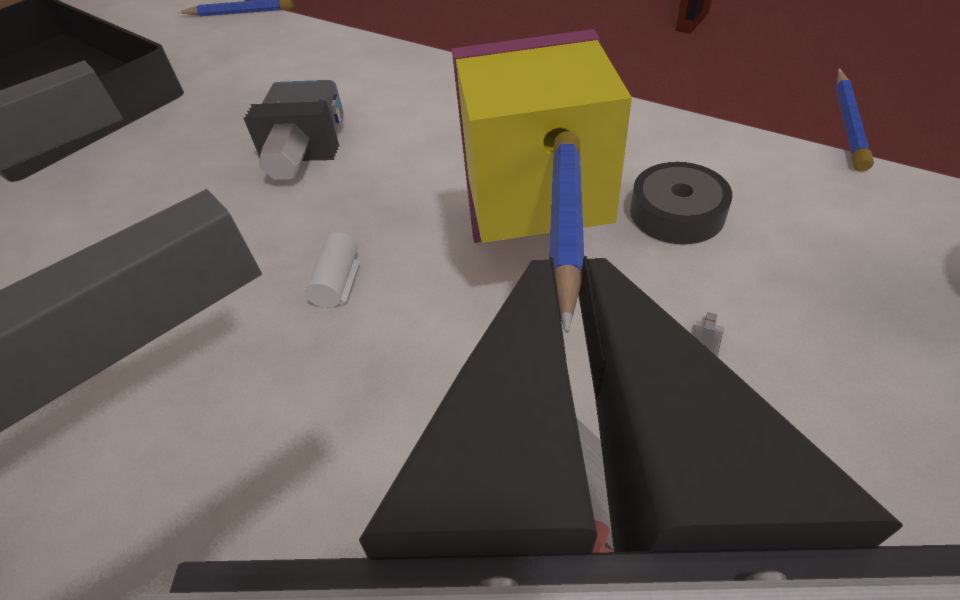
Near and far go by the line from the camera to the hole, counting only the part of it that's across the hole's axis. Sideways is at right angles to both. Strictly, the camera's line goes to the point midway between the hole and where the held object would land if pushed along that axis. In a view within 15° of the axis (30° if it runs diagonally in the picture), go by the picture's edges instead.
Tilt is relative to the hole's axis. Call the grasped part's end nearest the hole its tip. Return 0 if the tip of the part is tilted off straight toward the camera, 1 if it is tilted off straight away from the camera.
1
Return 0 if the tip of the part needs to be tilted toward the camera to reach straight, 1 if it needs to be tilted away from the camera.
0
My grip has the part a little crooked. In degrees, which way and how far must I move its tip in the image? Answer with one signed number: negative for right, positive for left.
9°
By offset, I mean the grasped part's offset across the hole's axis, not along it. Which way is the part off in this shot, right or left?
It's off to the right.
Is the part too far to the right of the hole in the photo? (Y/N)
Y
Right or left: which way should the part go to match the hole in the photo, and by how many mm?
Left, 2.5 mm
